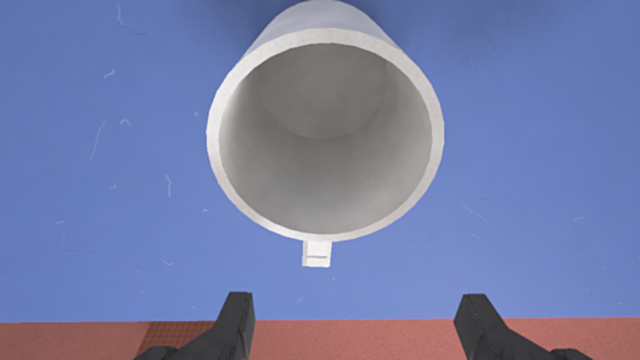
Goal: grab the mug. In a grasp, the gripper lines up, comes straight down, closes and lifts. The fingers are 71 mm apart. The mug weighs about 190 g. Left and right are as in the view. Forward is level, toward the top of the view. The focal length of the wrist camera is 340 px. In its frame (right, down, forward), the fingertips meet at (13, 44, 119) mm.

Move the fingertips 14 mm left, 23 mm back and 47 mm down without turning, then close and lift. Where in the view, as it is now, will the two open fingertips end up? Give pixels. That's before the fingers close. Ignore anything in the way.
(245, 255) and (387, 257)

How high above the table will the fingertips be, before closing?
53 mm

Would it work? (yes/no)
no
